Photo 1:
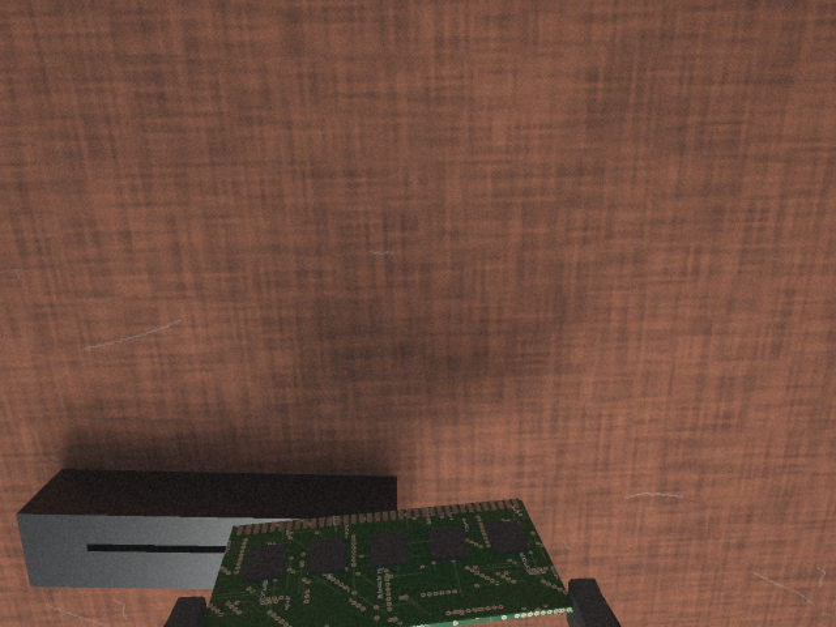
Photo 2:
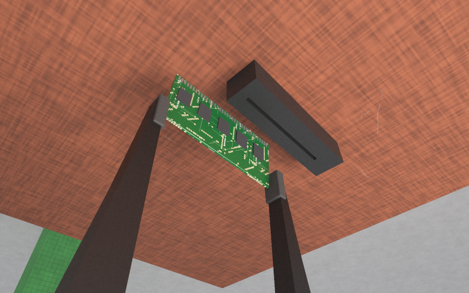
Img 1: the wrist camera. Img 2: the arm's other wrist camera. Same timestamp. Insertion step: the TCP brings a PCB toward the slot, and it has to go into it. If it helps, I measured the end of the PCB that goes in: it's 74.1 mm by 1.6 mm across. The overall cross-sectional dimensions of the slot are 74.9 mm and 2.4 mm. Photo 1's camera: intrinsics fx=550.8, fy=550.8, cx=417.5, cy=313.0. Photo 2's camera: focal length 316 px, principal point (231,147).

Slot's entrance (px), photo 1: (230,549)
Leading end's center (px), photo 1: (380,513)
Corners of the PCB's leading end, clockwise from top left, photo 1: (239,524), (514,498), (514,503), (240,530)
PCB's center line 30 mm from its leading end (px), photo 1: (388,604)
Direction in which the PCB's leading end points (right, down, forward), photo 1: [-0.12, -0.28, 0.95]
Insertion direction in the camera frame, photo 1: [-0.04, -0.30, 0.95]
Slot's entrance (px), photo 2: (284,131)
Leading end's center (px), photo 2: (225,112)
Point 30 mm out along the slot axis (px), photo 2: (290,166)
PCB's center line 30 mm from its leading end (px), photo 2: (220,146)
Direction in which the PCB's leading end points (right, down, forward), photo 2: [0.08, -0.69, 0.72]
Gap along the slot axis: 3.2 mm
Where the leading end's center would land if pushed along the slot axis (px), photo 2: (225,109)
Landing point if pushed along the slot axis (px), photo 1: (381,505)
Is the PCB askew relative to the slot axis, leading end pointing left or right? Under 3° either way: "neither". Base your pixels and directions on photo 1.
Left
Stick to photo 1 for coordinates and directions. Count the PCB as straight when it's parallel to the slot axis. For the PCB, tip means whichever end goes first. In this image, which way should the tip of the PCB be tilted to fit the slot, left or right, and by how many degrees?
Right, 4 degrees
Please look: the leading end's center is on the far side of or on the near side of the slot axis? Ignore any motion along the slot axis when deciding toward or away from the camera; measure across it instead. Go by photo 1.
Near side
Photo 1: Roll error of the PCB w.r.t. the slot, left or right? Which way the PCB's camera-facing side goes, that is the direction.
Left
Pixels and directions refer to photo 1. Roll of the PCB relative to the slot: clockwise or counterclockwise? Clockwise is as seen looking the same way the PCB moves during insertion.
Counterclockwise
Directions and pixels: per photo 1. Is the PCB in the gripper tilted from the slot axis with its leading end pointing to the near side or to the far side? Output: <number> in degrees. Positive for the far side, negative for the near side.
2
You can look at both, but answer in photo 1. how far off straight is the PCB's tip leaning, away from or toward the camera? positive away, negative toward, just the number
+2°
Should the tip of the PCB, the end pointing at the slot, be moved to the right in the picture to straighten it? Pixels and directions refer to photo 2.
No
